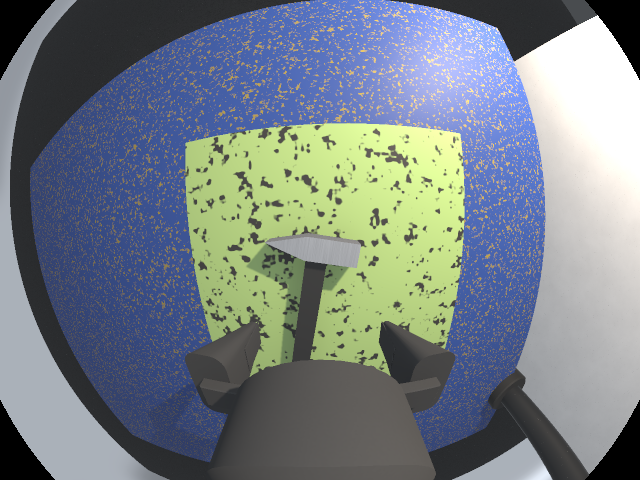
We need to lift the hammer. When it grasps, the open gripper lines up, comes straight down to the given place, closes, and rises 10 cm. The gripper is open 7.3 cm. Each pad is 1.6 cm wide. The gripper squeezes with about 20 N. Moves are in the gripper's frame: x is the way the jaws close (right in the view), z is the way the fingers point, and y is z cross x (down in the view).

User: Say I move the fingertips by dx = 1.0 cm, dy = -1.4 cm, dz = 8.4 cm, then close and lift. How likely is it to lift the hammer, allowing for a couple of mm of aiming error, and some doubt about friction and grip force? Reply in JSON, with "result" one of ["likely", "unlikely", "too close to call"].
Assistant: {"result": "too close to call"}
